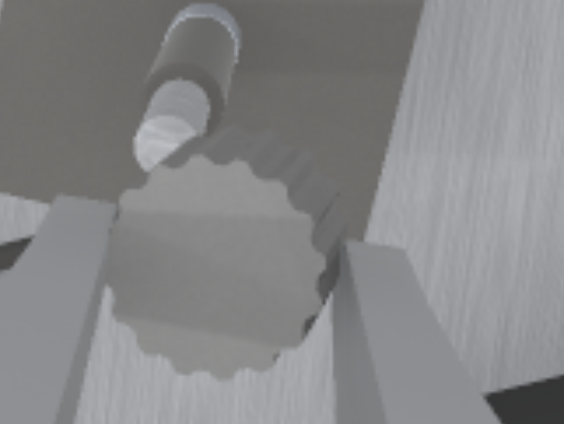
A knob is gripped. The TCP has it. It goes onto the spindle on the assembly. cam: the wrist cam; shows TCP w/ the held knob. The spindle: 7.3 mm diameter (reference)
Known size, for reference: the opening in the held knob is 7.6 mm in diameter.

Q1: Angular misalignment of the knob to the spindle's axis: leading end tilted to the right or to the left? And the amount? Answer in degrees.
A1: Right, 10°
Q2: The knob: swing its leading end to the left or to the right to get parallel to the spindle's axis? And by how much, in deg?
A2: Left, 10°
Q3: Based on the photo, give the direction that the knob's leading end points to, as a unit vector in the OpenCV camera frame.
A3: [0.19, -0.16, 0.97]
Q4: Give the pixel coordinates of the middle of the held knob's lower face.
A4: (244, 230)
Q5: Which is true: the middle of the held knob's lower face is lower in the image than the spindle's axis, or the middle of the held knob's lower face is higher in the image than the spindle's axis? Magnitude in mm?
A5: Lower, 1.3 mm
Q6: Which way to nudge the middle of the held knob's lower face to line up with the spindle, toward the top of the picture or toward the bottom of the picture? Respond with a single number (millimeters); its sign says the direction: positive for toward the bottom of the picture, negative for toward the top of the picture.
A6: -1.3
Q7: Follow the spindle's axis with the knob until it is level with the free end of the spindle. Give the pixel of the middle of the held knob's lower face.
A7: (252, 162)
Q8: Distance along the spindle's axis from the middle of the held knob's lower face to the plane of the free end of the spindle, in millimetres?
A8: Hard to tell when looking along the axis: roughly 20 to 40 mm. A side view would help.
